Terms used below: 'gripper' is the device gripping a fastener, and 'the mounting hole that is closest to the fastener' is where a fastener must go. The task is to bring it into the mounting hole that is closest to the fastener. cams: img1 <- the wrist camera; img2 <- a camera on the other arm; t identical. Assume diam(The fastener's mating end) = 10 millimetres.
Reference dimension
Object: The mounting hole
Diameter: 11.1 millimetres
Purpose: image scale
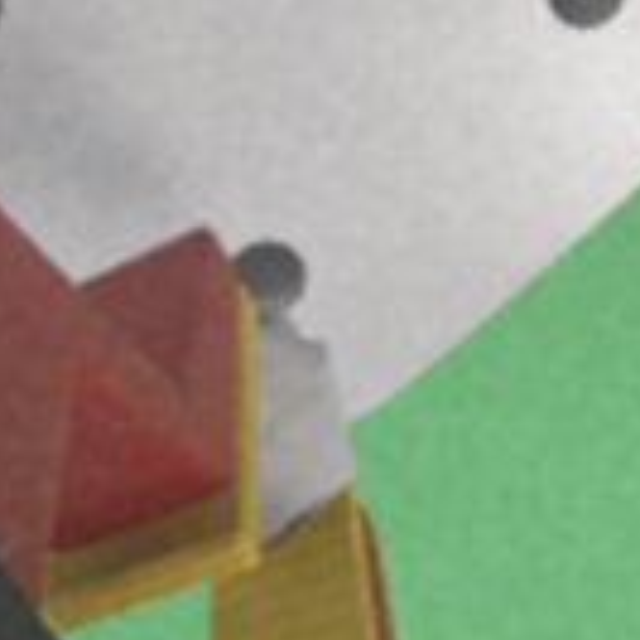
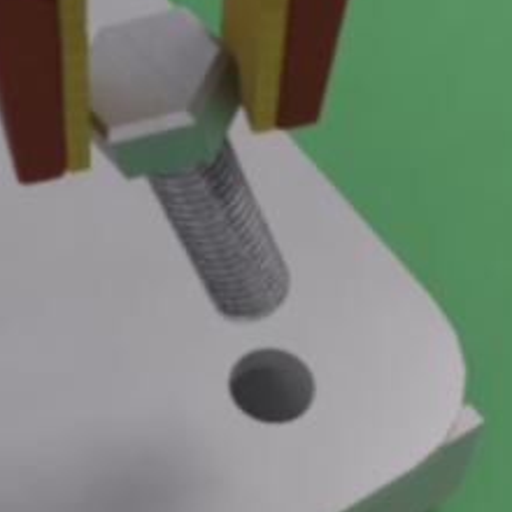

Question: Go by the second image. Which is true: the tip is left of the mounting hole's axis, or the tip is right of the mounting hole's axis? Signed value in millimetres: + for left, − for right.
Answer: 4.6

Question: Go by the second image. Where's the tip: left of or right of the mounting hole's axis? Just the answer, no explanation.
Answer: left

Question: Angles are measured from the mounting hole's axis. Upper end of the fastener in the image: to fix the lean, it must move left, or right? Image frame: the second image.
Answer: right

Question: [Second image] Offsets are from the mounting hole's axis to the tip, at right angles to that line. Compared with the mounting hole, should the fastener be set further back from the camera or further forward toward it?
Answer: Further back

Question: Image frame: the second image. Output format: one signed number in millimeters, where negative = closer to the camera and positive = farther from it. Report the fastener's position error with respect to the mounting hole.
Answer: -2.5
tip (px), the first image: (256, 341)
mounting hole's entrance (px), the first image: (266, 278)
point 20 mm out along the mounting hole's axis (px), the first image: (275, 356)
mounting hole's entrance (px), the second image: (271, 385)
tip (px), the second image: (250, 288)
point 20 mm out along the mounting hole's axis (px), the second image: (288, 299)
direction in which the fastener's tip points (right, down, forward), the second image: [0.31, 0.61, 0.73]
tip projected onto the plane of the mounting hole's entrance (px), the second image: (233, 395)
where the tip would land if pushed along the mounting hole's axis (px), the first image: (248, 247)

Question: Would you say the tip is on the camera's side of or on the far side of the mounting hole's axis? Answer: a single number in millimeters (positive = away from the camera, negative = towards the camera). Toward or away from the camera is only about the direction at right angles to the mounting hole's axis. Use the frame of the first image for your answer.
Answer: -4.8

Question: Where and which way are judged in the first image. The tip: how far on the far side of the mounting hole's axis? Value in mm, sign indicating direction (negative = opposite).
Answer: -4.8
